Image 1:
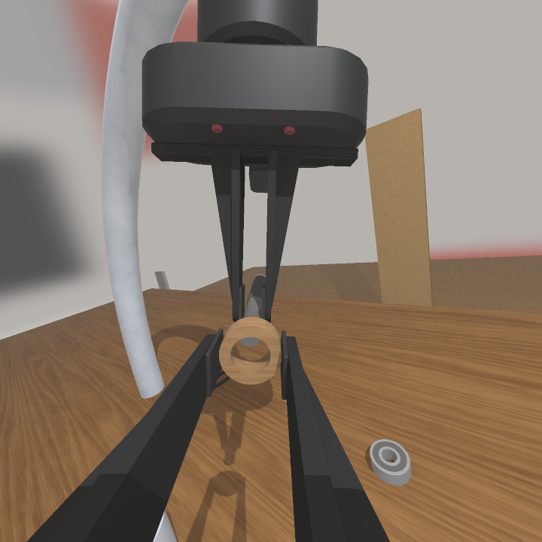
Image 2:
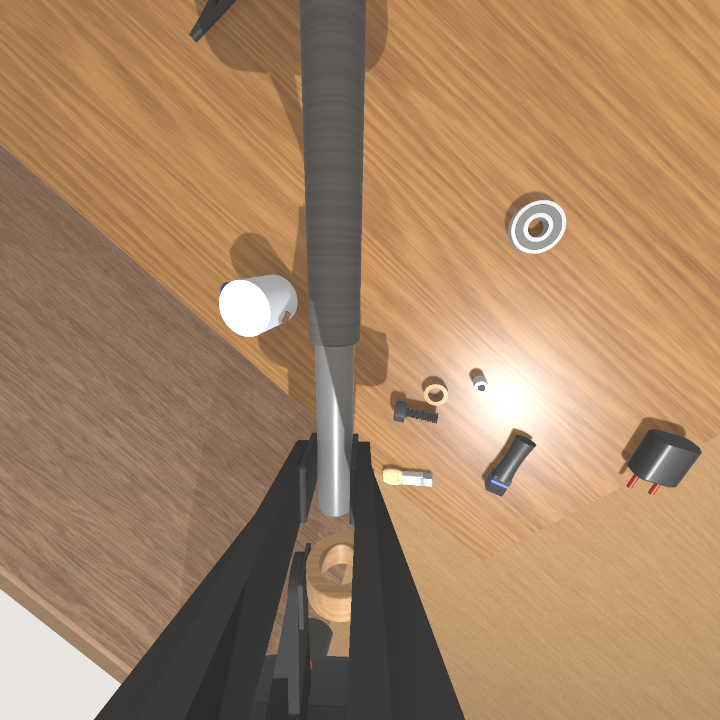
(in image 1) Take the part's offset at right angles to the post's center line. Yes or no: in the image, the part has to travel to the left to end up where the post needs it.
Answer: Yes

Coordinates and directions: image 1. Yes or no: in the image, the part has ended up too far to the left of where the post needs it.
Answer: No

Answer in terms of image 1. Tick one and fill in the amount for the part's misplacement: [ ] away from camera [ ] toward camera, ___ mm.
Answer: Toward camera, 5.9 mm

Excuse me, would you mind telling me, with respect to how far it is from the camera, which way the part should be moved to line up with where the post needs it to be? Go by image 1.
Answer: Farther from the camera
